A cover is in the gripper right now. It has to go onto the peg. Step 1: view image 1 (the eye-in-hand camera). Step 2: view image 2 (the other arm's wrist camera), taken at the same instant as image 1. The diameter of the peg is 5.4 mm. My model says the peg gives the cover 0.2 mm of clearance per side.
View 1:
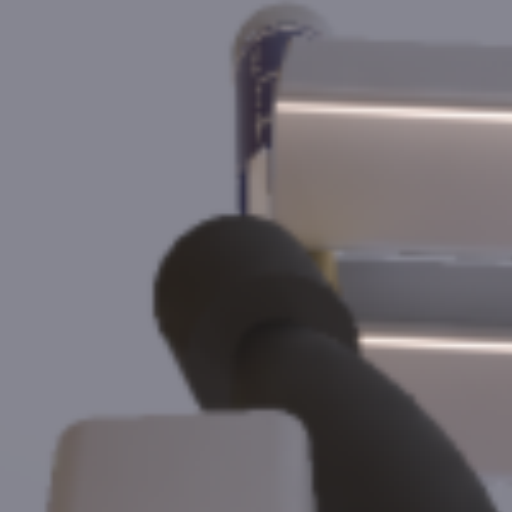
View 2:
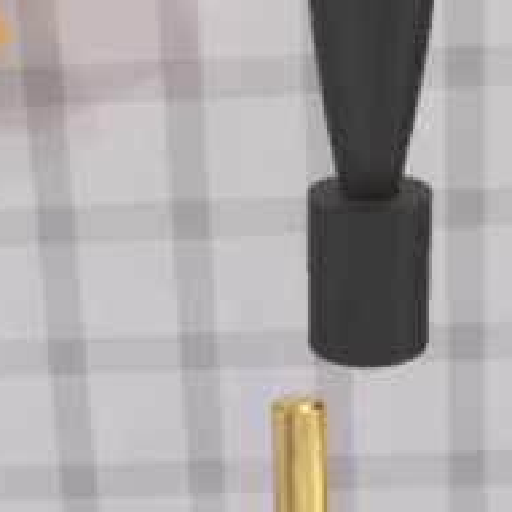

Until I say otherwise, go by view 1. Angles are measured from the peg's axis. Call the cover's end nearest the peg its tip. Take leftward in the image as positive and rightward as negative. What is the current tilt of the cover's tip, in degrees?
9°

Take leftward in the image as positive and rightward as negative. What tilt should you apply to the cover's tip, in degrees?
-9°

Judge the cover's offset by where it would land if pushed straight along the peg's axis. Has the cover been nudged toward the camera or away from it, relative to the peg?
Toward it

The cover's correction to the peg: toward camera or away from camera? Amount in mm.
Away from camera, 8.0 mm.

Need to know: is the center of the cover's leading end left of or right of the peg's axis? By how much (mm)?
left, 5.5 mm

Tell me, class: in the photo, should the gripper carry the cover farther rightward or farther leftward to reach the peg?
It should carry it farther rightward.

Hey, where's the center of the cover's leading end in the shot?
(234,293)

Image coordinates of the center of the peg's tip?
(313,378)

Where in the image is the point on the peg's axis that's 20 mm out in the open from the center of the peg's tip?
(321,468)

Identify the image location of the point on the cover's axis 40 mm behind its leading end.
(344,474)

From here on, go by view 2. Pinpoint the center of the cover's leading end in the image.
(368,344)

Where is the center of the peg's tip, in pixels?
(297,400)

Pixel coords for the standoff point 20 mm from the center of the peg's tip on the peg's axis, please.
(291,196)

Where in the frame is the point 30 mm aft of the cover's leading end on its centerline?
(370,47)

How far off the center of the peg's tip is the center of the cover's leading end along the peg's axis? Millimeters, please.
3.7 mm

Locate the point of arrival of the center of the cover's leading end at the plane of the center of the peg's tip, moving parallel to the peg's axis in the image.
(368,380)

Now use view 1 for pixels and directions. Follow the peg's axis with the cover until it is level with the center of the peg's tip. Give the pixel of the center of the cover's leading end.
(234,279)
